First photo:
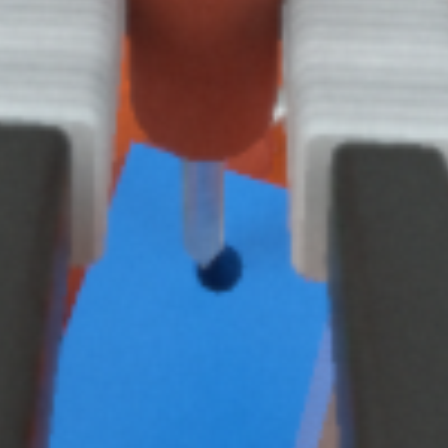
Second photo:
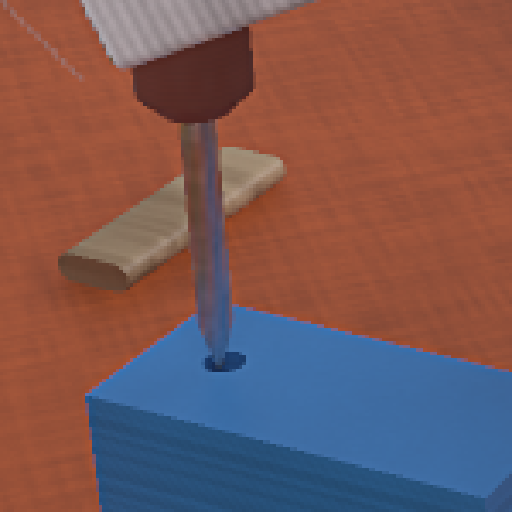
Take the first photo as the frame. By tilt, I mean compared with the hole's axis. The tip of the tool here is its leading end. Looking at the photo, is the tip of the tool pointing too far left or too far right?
It's pointing too far left.
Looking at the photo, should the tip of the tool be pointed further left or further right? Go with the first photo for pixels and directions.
It should be pointed further right.
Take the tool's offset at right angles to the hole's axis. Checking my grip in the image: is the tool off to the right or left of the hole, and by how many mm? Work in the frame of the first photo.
Left, 1 mm
